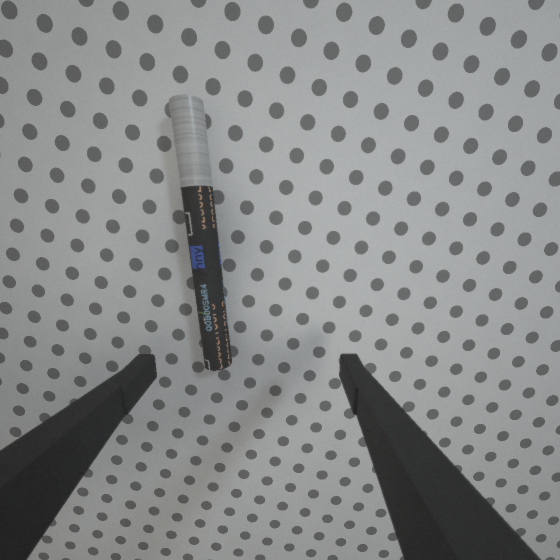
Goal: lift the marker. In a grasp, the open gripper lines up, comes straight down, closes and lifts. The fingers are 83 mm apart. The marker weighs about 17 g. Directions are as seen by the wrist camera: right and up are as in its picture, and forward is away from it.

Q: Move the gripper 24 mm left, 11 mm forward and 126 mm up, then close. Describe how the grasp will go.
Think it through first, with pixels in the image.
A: Open fingertips: [117, 104] and [285, 103]
Their height above the table: 6 mm
Way in: clear.
The fingers overlap it by 10 mm from their tips.
Width at the pads: 15 mm
Once gripped, the pads press on it head-on.
Weight: about 17 g
Center of mass: [204, 245], 68 mm horizontally from the middle of where it's gripped
The pads can hold that.
Answer: It's held firmly, and lifts cleanly.
